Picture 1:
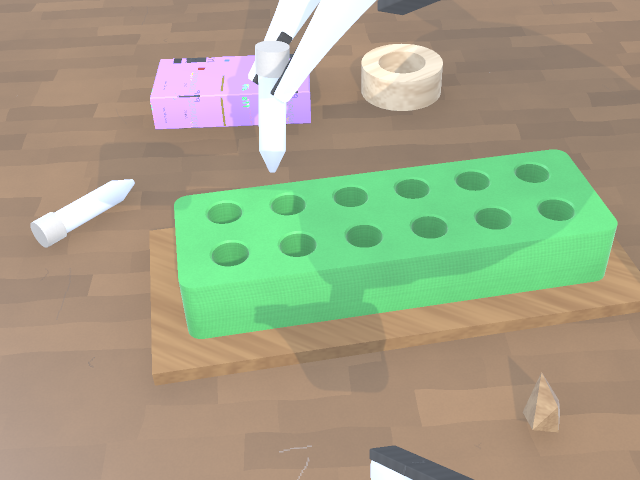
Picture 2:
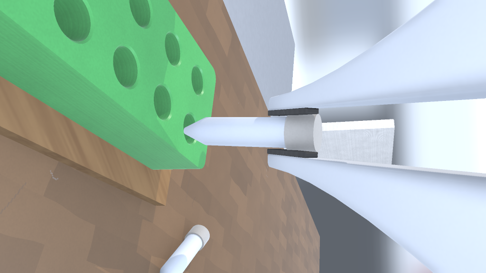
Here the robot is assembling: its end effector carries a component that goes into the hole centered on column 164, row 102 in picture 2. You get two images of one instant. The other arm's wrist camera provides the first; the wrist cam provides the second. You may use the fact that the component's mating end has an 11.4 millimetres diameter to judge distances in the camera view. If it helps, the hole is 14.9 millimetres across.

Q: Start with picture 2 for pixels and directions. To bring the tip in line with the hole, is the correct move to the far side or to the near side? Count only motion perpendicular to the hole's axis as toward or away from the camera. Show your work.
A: Picture 2: tip at (185, 130), hole at (164, 102)
Picture 1: tip at (272, 171), hole at (288, 203)
Let g be the gap along the axis, d the offset away from picture 2's camera, and s the offset downward in picture 2
s ≈ 12.5 mm
In picture 2 it looks 7.5 mm out along the axis: 0.87 g + 0.49 d - 0.02 s = 7.5
In picture 1 it looks -5.8 mm across the axis (right is positive): -0.83 d - 0.55 s = -5.8
Solving: g = 9.6 mm, d = -1.3 mm
Final answer: far side
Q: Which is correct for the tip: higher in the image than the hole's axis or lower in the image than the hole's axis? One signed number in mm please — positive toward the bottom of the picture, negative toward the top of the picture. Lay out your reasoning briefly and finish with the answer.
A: Tip at (185, 130), hole at (164, 102)
Gap along the axis ≈ 9.7 mm
Pushed straight in, it lands at (164, 131)
Its miss has a component of 29.5 px toward the bottom of the picture
Scale that way ≈ 2.36 px/mm
Offset = 29.5 / 2.36 = 12.5 mm
Final answer: +12.5
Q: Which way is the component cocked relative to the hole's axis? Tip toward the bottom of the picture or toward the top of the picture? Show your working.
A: Tip at (185, 130)
50 mm back along its center line: (303, 132)
If it were straight, that would be at (306, 124)
The difference has a component of 7.3 px toward the bottom of the picture
At about 2.71 px/mm, that's 7.3 / 2.71 = 2.7 mm
Its back end leans asin(2.7 / 50) = 3° that way, so its tip points toward the top of the picture
Final answer: up
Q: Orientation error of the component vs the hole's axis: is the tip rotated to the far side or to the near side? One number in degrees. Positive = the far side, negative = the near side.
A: +7
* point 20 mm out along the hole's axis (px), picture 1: (285, 164)
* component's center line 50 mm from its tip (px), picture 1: (272, 59)
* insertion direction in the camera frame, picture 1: [0.03, 0.77, 0.64]
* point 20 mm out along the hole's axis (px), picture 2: (207, 98)
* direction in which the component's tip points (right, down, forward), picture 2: [-0.91, -0.02, 0.41]
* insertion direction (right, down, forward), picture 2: [-0.95, 0.04, 0.31]
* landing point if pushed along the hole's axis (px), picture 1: (274, 189)
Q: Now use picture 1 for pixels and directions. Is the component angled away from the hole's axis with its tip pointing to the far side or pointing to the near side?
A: near side
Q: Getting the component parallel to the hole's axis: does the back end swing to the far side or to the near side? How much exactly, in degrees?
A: near side, 6 degrees
